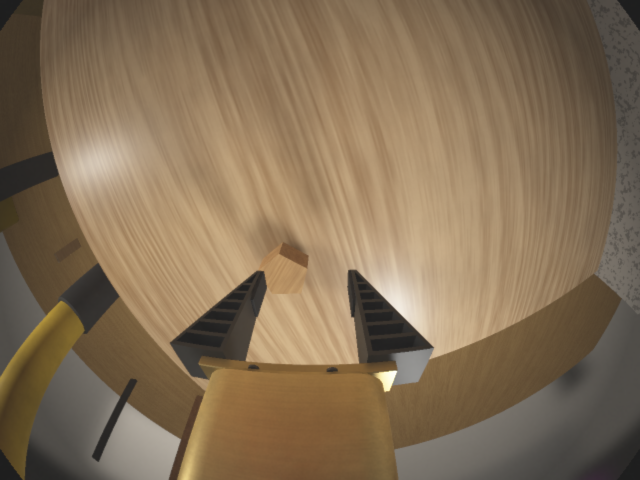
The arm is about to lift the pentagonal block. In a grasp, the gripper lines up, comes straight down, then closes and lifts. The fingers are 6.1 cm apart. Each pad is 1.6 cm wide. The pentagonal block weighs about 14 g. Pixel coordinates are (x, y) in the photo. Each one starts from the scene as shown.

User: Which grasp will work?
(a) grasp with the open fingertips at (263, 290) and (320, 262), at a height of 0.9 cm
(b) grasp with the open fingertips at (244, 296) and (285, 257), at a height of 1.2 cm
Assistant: (a)
